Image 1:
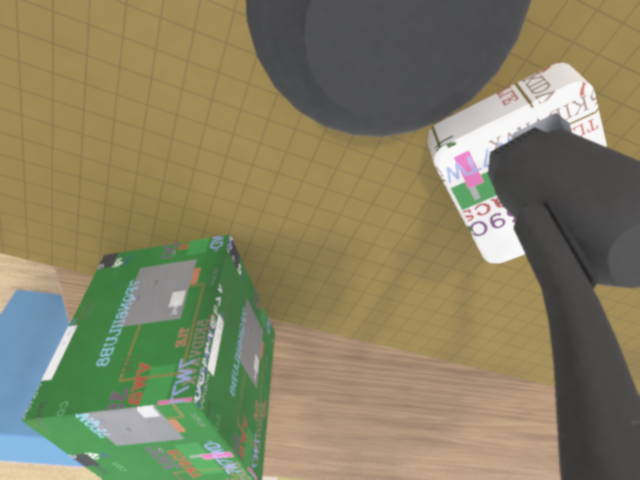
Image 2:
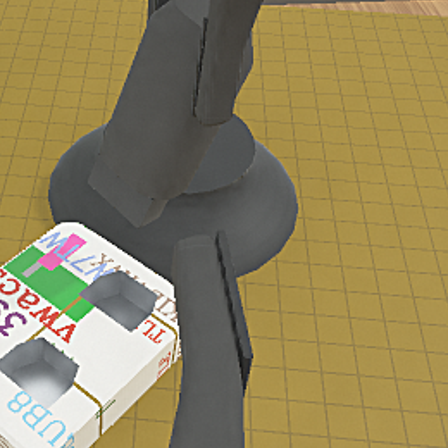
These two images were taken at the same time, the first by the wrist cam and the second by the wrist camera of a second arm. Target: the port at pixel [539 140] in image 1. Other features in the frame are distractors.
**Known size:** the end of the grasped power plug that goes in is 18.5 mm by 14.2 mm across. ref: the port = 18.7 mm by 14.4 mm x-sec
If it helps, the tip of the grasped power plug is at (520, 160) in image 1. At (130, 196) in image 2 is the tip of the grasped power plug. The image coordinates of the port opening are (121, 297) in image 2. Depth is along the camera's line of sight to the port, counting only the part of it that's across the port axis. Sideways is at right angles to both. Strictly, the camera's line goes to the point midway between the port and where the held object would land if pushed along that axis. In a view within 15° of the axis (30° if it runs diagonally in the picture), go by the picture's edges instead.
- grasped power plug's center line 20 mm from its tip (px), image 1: (558, 185)
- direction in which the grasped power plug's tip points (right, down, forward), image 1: [-0.07, -0.45, 0.89]
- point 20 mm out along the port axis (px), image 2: (125, 246)
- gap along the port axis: 21.4 mm
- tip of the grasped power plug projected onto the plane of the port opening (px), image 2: (126, 252)
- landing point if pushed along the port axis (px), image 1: (497, 123)
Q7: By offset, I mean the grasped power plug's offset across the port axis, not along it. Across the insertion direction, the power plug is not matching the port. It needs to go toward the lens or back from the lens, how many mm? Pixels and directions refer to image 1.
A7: Back from the lens, 14.4 mm.
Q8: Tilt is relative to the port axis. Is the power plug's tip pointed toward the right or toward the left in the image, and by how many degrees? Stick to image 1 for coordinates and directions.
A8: Toward the left, 13°
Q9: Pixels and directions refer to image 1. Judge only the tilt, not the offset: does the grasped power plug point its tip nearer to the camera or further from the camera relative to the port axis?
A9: further
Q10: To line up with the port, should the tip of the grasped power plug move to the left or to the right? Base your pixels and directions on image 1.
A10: right
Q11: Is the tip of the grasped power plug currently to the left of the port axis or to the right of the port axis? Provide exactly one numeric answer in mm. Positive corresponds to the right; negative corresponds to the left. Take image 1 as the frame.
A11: -7.4
